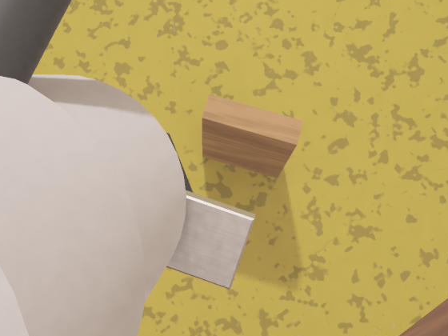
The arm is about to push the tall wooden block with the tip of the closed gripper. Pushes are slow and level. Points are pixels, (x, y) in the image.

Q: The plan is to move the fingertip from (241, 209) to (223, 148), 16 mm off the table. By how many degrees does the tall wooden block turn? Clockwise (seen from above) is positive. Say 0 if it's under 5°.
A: 23
